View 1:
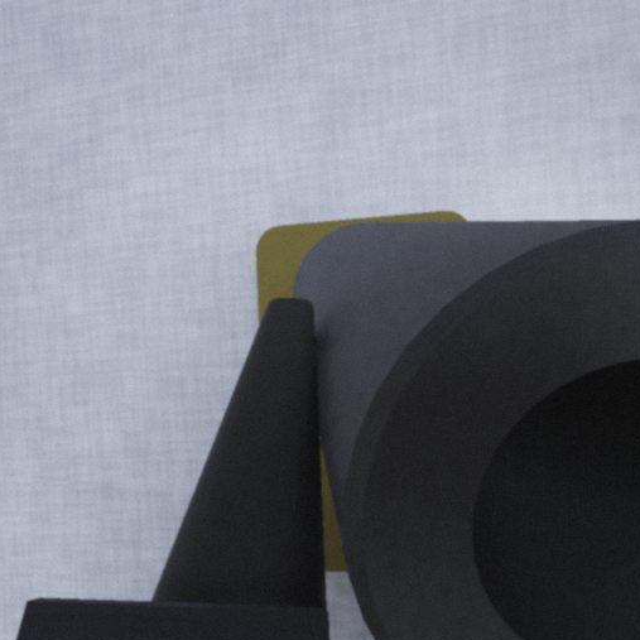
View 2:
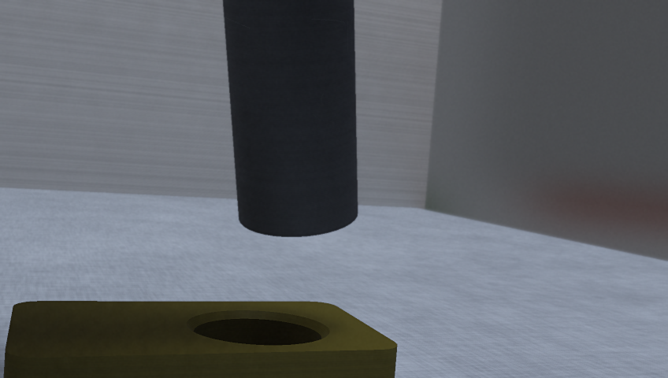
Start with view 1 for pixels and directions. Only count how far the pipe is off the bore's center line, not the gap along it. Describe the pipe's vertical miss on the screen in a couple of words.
Too far up

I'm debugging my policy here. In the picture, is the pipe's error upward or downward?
Upward

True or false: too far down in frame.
False

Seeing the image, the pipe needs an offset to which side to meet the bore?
The left

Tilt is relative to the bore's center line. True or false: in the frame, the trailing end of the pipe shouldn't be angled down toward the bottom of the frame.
True

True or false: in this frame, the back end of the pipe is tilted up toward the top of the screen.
False

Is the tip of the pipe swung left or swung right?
It's swung left.

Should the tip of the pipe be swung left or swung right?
It should be swung right.
